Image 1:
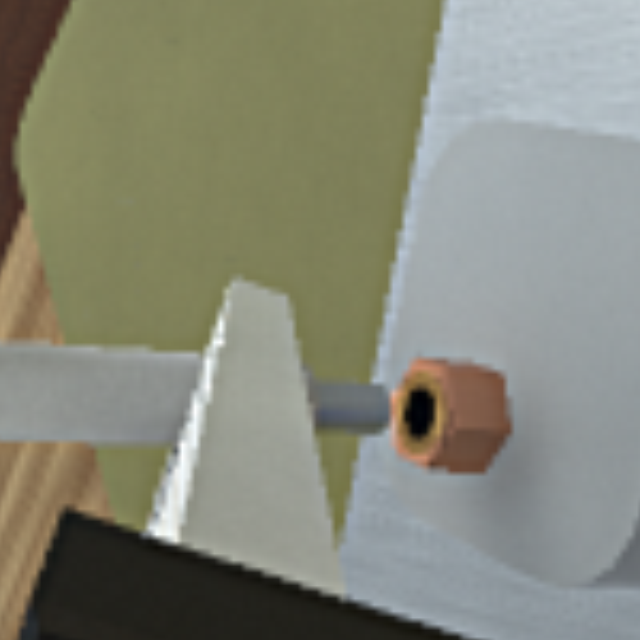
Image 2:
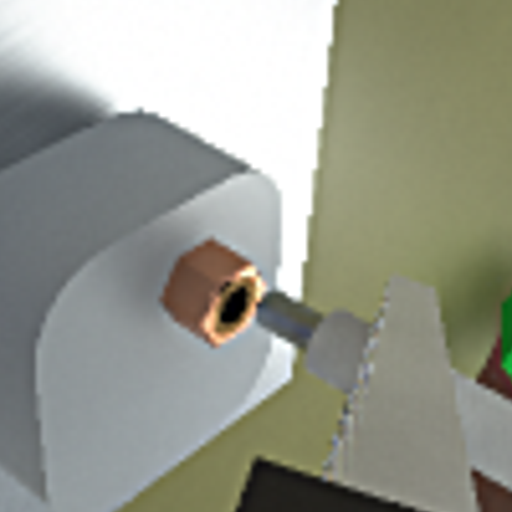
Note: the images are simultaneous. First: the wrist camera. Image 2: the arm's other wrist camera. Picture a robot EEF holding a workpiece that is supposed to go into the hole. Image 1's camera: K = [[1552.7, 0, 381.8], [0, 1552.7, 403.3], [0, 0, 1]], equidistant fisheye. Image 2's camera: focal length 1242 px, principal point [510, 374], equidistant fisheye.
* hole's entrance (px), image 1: [419, 412]
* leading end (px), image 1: [383, 409]
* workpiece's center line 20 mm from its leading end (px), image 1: [218, 401]
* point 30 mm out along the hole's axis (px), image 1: [168, 392]
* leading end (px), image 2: [264, 304]
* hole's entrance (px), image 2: [234, 306]
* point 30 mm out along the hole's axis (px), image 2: [414, 417]
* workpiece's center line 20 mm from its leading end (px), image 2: [383, 373]
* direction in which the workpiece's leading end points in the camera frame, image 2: [-0.83, -0.45, 0.32]
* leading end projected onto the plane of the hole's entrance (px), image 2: [248, 294]
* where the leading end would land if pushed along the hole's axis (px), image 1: [405, 411]

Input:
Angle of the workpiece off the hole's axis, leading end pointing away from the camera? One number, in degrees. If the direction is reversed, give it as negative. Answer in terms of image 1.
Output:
-1
